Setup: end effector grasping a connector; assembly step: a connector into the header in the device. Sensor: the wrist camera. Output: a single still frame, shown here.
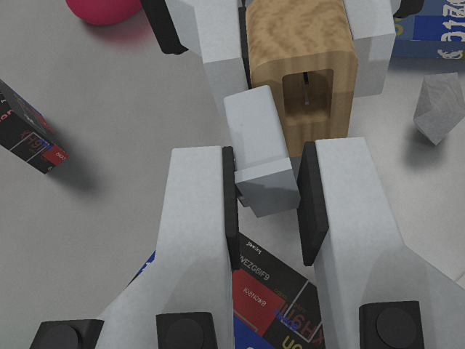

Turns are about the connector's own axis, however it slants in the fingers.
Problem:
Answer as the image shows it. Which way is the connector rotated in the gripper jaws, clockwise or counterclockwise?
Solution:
counterclockwise
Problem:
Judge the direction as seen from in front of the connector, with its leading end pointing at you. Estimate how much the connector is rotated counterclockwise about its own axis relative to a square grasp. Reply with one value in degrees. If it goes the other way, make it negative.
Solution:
-12.4
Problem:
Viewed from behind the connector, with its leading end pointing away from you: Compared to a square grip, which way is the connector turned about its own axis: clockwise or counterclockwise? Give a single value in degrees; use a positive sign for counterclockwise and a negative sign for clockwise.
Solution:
+12.4
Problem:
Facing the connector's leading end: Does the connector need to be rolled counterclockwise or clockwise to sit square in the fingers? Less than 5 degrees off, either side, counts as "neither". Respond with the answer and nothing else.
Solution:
counterclockwise
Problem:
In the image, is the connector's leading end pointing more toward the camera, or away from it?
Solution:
away
